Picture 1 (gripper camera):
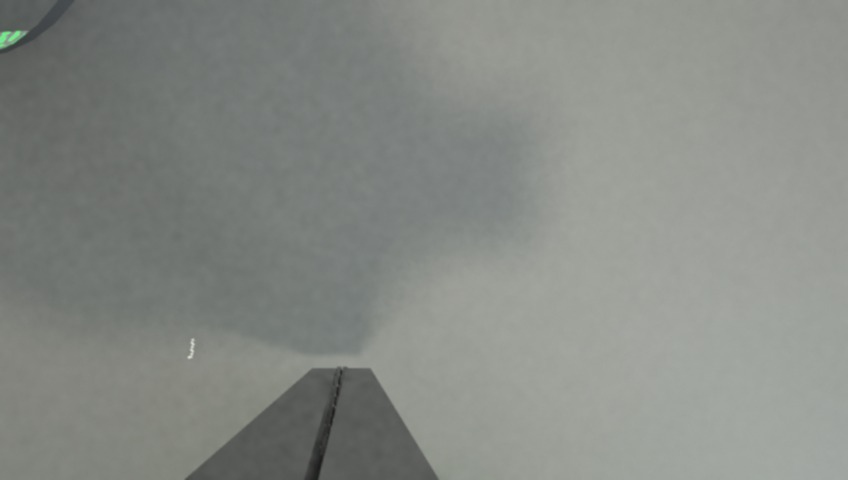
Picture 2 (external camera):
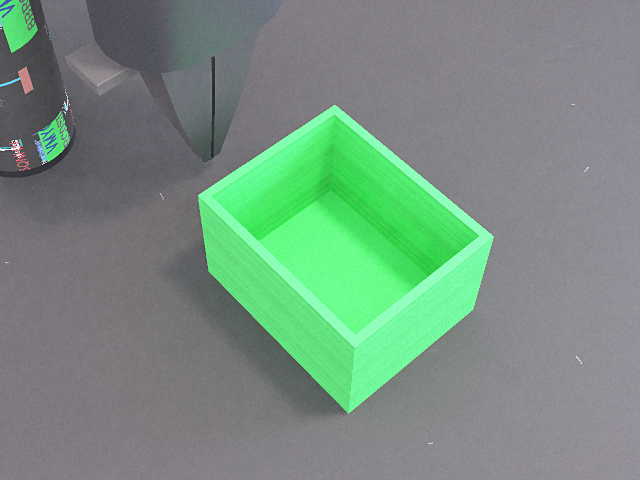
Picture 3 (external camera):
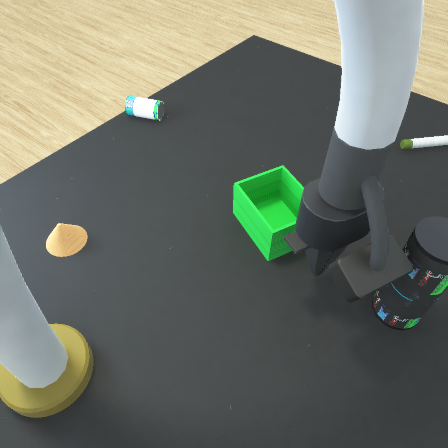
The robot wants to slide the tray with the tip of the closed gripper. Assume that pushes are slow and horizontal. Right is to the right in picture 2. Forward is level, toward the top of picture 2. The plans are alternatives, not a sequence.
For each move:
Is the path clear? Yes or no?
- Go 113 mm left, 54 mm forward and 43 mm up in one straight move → No
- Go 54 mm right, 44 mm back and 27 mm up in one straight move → No
